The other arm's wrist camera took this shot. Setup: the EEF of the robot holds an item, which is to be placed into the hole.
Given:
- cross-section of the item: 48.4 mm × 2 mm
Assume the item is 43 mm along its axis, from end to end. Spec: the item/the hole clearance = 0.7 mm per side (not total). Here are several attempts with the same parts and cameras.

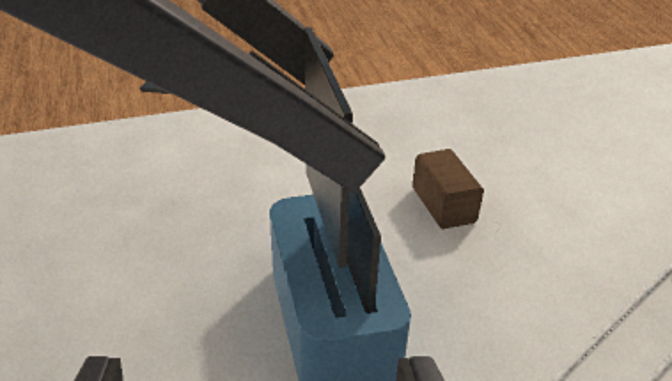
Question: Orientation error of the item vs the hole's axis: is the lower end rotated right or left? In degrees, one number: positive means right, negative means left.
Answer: 0
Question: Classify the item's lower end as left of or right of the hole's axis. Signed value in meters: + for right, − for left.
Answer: 0.000
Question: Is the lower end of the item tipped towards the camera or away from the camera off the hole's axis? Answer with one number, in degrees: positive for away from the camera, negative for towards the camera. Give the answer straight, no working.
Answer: 0
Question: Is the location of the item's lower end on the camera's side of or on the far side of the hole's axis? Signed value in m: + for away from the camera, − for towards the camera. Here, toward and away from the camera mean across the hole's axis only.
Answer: 0.000
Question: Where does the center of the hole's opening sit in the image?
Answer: (323, 263)

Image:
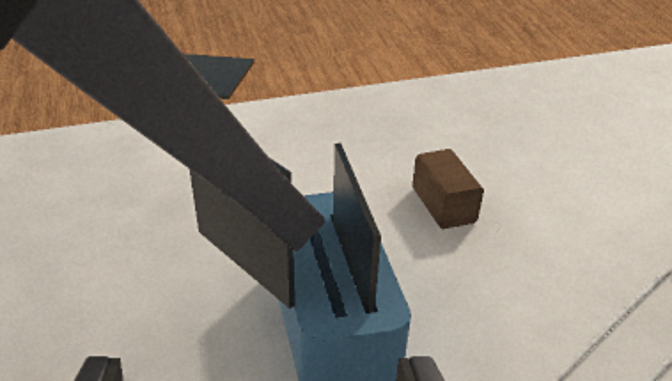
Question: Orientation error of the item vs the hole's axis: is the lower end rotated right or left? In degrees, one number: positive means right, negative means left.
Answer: 0
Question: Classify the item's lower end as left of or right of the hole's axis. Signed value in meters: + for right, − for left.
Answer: -0.025
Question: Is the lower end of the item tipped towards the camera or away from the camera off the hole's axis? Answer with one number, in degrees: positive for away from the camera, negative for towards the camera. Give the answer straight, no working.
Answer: 0
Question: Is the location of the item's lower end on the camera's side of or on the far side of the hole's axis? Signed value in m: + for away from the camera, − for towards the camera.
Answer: -0.002
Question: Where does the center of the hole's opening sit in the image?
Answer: (323, 263)

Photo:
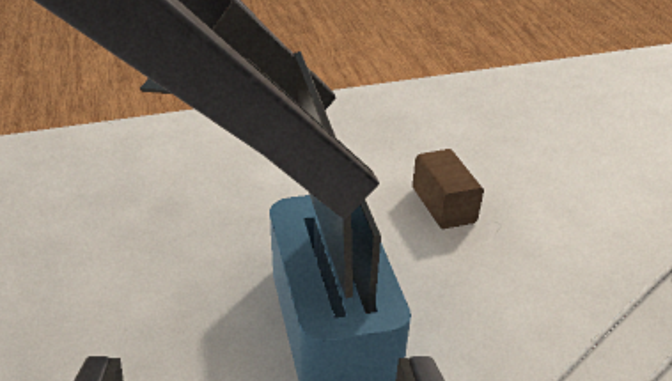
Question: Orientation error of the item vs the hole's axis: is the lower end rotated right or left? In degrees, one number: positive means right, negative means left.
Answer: 3
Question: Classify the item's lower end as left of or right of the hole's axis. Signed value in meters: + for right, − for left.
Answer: 0.001
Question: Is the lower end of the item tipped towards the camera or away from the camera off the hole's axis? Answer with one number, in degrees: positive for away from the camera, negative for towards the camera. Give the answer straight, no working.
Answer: 9
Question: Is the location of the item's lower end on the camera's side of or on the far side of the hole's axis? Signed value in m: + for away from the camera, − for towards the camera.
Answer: -0.004
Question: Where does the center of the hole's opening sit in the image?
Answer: (323, 263)

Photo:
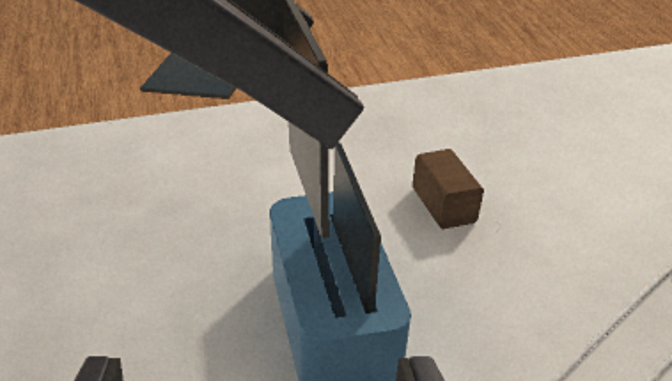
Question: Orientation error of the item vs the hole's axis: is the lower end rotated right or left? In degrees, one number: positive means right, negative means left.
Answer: 1
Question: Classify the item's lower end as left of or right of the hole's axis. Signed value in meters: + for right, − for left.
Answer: -0.005
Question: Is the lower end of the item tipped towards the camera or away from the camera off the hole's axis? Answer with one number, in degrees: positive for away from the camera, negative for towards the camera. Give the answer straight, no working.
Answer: -3
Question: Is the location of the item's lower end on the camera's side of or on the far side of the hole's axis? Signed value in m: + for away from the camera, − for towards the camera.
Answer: -0.003
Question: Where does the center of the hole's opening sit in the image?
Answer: (323, 263)

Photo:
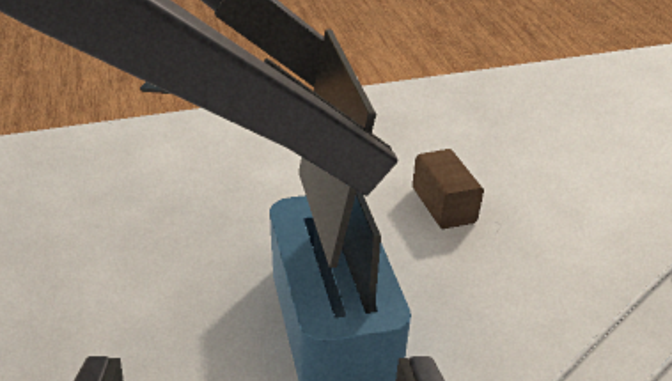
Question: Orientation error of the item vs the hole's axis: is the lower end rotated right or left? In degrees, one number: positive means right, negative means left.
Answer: -11
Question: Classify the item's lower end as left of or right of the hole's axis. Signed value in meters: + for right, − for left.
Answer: -0.002
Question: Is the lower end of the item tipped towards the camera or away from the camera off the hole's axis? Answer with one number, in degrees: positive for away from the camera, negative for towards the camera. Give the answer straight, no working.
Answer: -2
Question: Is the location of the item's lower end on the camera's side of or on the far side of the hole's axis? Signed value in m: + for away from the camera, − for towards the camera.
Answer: 0.001
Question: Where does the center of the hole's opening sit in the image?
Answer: (323, 263)

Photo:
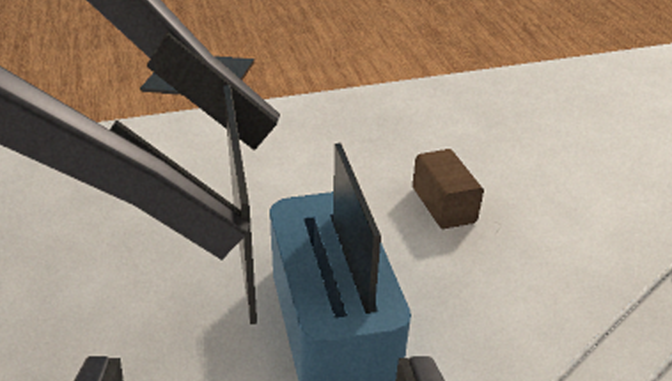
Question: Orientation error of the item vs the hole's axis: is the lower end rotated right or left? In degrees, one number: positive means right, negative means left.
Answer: -1
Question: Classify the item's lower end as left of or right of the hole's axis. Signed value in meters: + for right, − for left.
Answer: -0.024
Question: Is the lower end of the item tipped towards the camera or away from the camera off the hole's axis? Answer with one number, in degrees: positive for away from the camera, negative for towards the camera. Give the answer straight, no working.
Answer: 7
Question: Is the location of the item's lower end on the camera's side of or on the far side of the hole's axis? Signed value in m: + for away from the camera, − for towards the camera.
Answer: -0.004
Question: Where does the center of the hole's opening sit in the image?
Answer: (323, 263)

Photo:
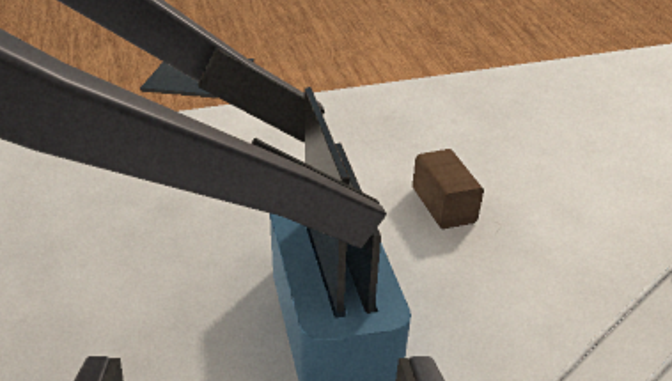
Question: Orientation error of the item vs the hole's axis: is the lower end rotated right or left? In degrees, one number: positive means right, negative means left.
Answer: 0
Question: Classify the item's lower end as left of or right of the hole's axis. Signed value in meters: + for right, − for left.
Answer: 0.000
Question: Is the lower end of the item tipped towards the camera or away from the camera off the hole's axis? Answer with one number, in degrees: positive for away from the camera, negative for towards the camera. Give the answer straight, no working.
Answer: 0
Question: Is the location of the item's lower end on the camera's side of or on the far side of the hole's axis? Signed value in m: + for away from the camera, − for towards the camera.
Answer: 0.000
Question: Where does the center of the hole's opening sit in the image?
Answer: (323, 263)
